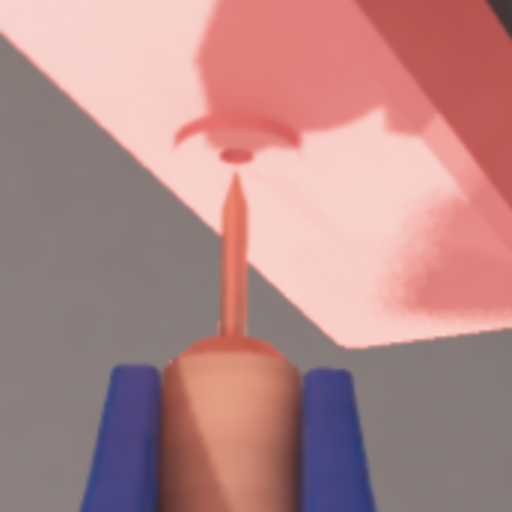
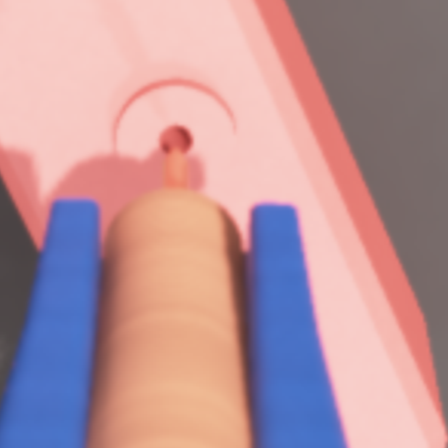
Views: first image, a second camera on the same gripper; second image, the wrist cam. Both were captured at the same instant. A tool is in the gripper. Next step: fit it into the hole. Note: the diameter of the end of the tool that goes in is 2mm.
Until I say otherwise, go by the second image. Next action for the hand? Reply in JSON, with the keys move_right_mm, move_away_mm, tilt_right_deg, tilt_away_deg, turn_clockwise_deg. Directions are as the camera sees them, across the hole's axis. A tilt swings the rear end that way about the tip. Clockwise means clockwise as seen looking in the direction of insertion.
{"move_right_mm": 0.0, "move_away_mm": 0.0, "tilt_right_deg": 0, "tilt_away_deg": 0, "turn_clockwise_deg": 0}
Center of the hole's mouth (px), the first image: (236, 156)
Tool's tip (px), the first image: (236, 172)
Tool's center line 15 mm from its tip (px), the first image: (232, 358)
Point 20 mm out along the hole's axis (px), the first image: (231, 407)
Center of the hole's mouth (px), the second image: (175, 140)
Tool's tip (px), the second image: (175, 147)
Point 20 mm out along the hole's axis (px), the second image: (173, 269)
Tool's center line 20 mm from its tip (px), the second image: (173, 277)
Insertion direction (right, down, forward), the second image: [0.01, -0.34, 0.94]
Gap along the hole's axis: 1.3 mm
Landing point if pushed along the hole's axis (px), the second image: (175, 140)
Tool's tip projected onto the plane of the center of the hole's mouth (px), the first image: (236, 156)
